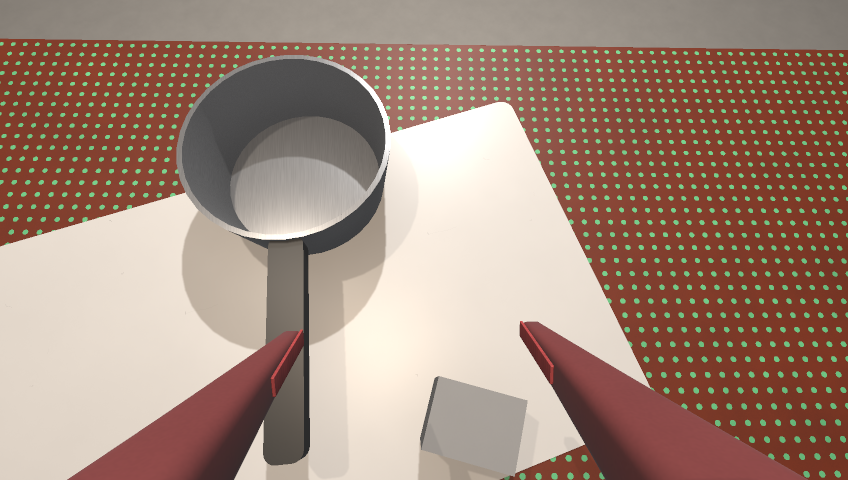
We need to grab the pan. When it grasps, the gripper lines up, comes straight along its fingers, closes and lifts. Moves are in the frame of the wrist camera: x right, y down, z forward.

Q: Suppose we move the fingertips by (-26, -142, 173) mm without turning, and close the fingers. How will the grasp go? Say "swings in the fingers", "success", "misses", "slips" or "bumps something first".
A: misses

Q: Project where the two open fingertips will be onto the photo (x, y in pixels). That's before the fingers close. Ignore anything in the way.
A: (336, 80) and (429, 78)

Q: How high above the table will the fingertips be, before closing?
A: 65 mm
